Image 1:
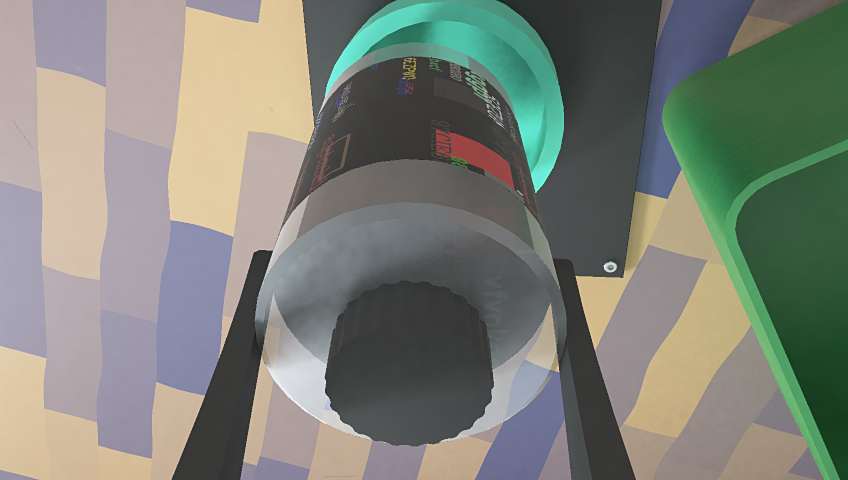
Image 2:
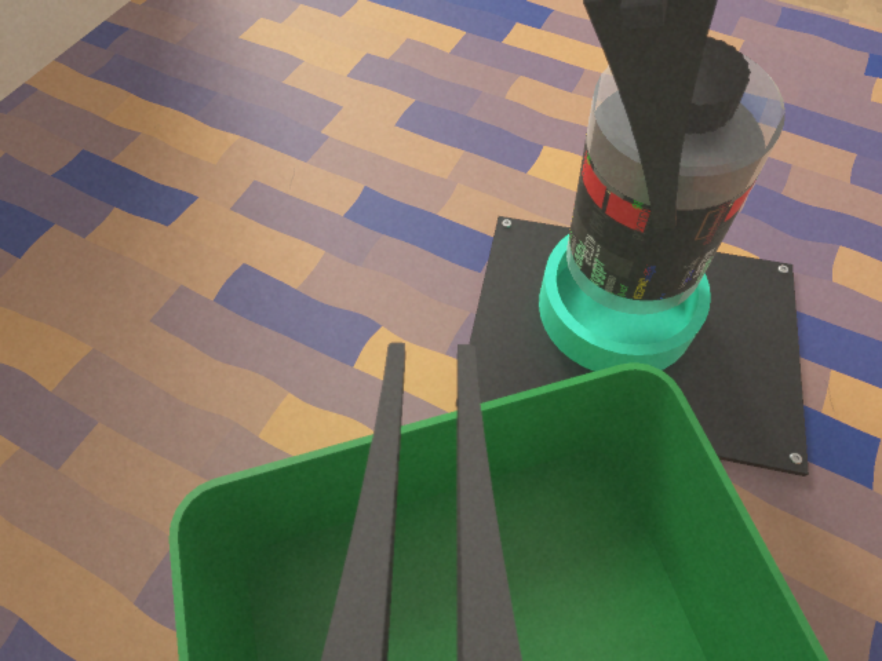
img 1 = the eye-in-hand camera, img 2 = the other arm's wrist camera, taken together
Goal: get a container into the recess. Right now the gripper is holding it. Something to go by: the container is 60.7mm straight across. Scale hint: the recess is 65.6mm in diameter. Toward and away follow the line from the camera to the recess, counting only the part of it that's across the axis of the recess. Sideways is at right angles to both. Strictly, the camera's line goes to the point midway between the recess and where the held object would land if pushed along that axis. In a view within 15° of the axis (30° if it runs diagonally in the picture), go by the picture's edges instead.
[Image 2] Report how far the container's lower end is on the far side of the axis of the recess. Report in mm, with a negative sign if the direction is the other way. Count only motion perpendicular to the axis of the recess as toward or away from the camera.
+6.4
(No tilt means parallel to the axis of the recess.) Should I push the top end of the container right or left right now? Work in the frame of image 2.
Right
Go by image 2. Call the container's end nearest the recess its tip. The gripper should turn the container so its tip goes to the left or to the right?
So the tip goes to the left.
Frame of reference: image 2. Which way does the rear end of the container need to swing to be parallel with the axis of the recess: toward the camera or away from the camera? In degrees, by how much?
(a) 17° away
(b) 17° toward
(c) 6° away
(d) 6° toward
c
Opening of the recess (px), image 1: (441, 126)
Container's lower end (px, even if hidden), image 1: (417, 139)
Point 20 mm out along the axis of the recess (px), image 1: (436, 150)
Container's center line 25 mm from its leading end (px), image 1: (416, 177)
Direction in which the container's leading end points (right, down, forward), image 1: [0.01, -0.54, 0.84]
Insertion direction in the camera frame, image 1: [0.10, -0.49, 0.87]
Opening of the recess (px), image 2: (626, 283)
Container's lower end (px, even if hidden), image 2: (633, 258)
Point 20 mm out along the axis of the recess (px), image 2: (638, 257)
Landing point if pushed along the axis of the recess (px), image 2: (627, 272)
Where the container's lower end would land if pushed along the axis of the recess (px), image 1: (421, 126)
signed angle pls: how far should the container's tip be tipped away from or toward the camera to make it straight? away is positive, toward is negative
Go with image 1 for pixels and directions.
+2°
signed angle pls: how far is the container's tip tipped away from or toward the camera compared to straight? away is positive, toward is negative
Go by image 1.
-2°
